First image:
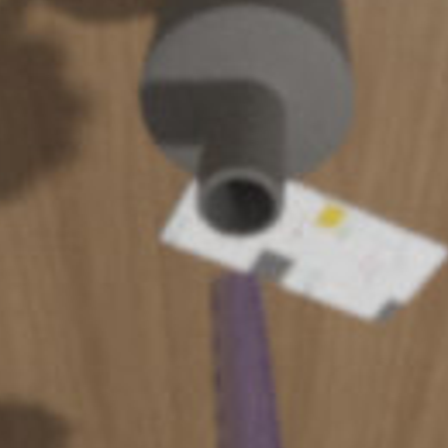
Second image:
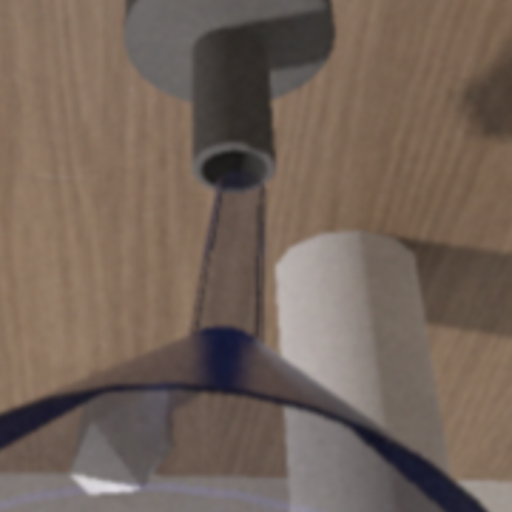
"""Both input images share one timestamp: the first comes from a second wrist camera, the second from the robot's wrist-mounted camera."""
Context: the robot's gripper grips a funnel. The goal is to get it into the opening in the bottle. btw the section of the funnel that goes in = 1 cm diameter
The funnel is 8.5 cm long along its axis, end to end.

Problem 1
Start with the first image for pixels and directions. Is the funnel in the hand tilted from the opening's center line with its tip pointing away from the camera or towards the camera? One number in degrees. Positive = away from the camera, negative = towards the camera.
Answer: -20.7
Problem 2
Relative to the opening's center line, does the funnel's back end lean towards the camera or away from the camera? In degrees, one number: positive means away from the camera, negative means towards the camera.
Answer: 20.7
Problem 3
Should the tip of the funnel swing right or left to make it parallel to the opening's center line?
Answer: right
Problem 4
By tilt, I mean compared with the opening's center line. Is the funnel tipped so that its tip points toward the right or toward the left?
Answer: Its tip points toward the left.
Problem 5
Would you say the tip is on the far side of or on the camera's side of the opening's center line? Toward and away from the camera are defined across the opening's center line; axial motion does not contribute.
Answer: far side
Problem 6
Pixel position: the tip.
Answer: (235, 282)
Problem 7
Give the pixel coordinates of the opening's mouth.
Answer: (239, 206)
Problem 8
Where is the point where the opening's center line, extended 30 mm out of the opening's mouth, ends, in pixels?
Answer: (231, 350)
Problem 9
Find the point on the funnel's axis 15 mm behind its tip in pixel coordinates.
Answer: (243, 374)
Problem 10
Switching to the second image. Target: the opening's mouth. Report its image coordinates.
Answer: (234, 170)
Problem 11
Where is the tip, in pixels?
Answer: (240, 192)
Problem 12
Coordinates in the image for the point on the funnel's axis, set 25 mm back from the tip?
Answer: (230, 295)
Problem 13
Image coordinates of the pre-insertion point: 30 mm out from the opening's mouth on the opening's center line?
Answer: (239, 335)
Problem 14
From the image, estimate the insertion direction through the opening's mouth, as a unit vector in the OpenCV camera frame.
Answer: [0.00, -0.71, 0.70]
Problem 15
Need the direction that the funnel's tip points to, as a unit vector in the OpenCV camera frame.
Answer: [0.10, -0.41, 0.91]
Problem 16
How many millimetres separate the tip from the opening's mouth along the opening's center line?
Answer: 9.6 mm
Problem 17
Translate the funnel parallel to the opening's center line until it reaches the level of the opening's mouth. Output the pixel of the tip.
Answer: (238, 143)
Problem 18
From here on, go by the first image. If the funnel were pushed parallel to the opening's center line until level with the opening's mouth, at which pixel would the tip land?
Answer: (237, 241)
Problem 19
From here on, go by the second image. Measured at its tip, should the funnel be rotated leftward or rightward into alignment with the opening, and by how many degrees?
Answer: Leftward, 4.5°
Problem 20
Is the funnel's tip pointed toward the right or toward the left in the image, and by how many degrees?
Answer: Toward the right, 4.5°
